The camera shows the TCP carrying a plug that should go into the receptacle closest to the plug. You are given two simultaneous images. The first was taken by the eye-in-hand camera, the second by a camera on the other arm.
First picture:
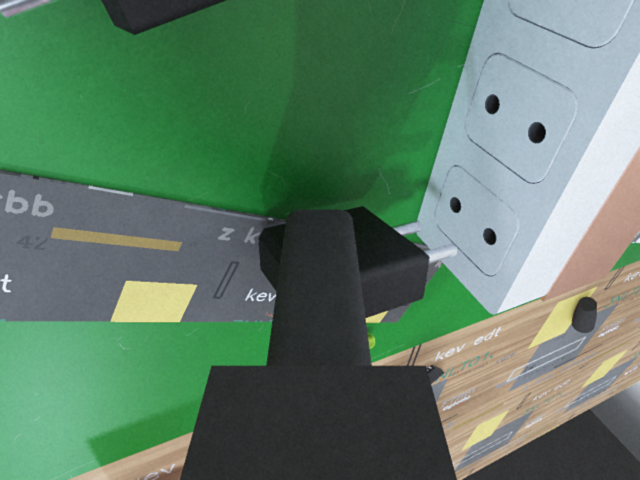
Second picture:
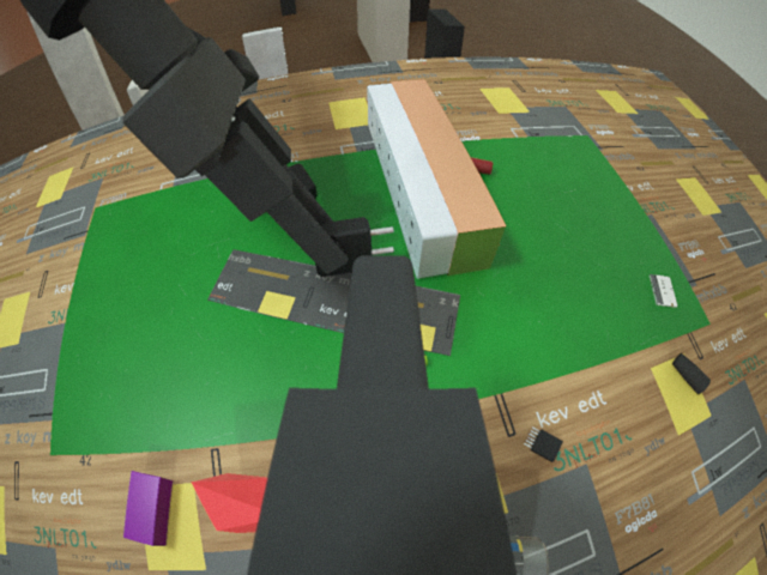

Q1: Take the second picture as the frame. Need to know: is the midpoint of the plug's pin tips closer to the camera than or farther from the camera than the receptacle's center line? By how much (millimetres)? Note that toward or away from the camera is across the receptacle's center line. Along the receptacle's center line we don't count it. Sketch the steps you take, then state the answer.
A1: The second picture: tip at (393, 239), receptacle at (411, 232)
The first picture: tip at (435, 237), receptacle at (471, 220)
Let g be the gap along the axis, d the offset away from the second picture's camera, and s the offset downward in the second picture
s ≈ 3.4 mm
In the second picture it looks 14.1 mm out along the axis: 0.98 g + 0.2 d = 14.1
In the first picture it looks 2.4 mm across the axis (down is positive): -1.0 d + 0.06 s = 2.4
Solving: g = 14.8 mm, d = -2.2 mm
So: 2.2 mm closer
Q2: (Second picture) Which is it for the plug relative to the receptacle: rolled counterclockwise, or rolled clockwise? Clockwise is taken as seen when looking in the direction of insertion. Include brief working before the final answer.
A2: Across its tip, its midline runs from (393, 227) to (393, 251)
Matched to the receptacle, that would run from (393, 229) to (392, 249)
So it's rolled about 12° counterclockwise
So: Counterclockwise
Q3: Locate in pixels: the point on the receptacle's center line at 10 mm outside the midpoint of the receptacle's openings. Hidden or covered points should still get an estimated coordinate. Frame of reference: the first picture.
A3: (450, 226)
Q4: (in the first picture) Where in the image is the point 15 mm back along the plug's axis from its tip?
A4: (400, 246)
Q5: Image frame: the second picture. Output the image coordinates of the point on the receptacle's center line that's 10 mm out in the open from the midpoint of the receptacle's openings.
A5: (398, 234)
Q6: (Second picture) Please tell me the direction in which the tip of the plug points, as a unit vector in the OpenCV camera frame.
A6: [0.98, -0.16, 0.12]
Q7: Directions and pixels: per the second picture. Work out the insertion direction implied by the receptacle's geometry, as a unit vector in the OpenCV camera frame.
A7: [0.98, -0.17, 0.12]
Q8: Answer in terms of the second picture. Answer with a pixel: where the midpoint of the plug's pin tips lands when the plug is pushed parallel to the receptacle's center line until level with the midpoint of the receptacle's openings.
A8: (412, 237)
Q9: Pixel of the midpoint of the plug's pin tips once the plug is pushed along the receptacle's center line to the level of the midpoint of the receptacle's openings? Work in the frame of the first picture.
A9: (467, 228)
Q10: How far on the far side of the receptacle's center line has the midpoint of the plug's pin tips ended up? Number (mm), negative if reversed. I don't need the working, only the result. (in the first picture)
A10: 3.3
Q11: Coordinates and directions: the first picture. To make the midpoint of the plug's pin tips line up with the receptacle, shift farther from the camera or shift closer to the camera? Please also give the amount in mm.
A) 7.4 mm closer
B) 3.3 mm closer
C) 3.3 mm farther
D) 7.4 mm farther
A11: B
